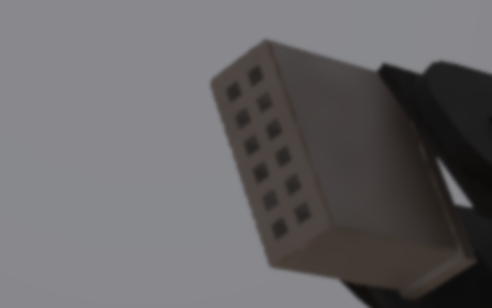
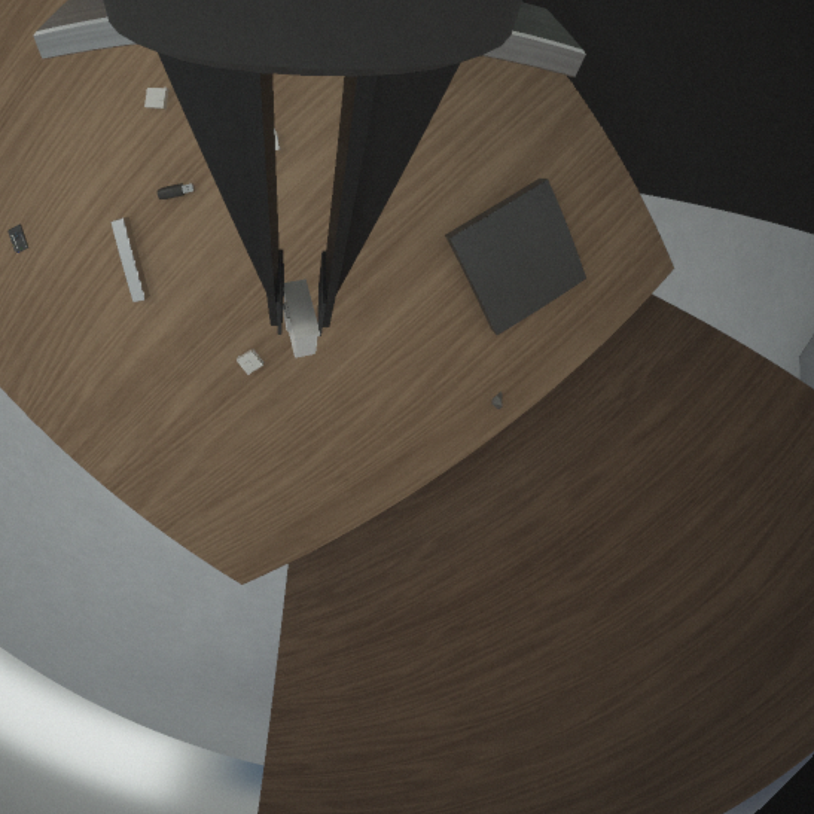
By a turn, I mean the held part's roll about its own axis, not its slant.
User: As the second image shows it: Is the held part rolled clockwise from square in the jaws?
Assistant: No
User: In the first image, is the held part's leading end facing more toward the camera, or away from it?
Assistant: Toward
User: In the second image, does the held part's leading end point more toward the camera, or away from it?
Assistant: Away
